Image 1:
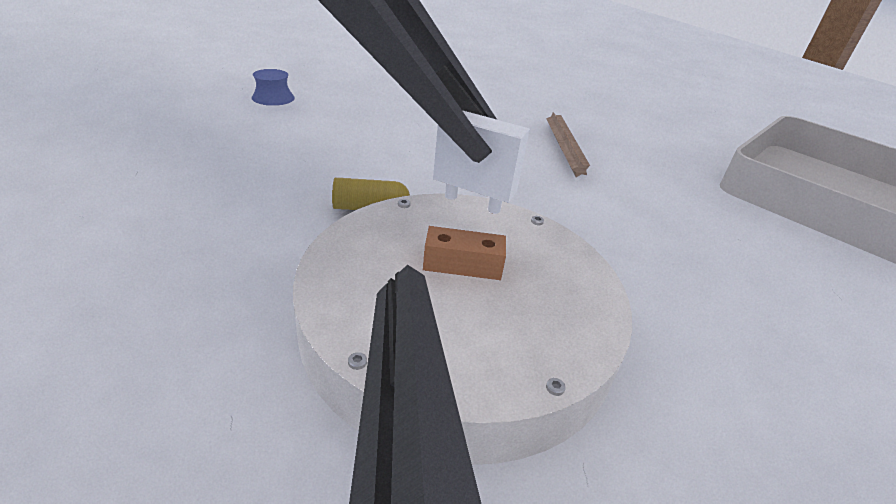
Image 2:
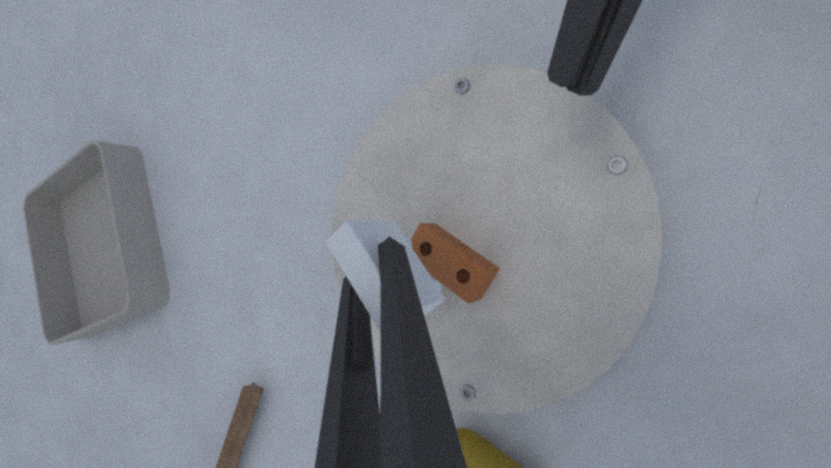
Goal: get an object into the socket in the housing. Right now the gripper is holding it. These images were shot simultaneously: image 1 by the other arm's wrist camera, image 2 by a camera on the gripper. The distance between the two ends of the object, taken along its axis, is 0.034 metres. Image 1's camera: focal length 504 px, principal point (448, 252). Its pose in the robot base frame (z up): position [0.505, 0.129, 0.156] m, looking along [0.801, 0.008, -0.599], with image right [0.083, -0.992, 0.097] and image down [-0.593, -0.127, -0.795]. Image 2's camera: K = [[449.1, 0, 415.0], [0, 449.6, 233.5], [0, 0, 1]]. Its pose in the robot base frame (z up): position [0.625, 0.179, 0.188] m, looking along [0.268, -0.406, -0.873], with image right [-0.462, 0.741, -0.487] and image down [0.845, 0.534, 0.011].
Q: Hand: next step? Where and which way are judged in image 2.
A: Turn the object 20.1° counterclockwise, as seen from its rear end. Then push it straight in.
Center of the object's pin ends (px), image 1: (472, 204)
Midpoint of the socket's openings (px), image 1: (466, 240)
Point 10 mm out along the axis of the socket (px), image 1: (469, 220)
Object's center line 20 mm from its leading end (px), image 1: (478, 157)
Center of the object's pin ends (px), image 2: (421, 266)
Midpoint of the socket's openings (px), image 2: (443, 262)
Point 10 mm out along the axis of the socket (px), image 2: (431, 264)
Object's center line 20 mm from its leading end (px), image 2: (389, 270)
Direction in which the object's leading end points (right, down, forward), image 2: [0.49, -0.01, 0.87]
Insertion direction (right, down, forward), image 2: [0.49, -0.01, 0.87]
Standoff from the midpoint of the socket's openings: 17.3 mm
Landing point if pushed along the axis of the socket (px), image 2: (443, 262)
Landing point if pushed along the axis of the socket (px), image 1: (466, 240)
